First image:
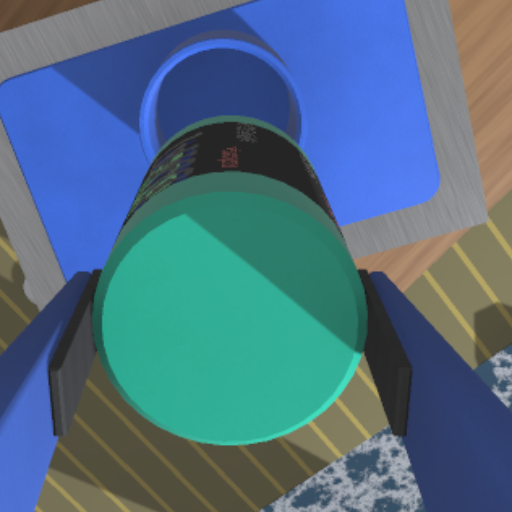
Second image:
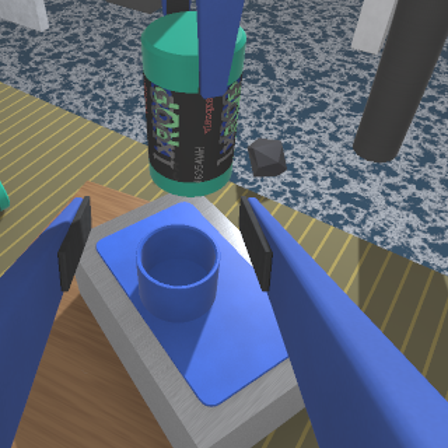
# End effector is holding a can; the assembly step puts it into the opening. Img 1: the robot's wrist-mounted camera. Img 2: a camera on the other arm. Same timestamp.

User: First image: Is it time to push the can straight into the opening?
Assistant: Not yet. Move the can 2.9 mm left and 8.7 mm up in the image. Then slide it straight in.
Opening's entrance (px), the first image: (222, 126)
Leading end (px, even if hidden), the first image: (231, 204)
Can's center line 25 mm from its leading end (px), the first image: (230, 231)
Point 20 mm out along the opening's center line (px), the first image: (222, 137)
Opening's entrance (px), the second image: (177, 253)
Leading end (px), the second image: (190, 170)
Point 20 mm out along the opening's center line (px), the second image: (177, 235)
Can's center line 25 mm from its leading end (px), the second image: (191, 137)
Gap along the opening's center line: 73.0 mm
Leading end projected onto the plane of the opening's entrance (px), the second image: (188, 248)
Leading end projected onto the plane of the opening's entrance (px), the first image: (230, 150)
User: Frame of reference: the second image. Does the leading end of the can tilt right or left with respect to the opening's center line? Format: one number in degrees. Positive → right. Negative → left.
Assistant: 0
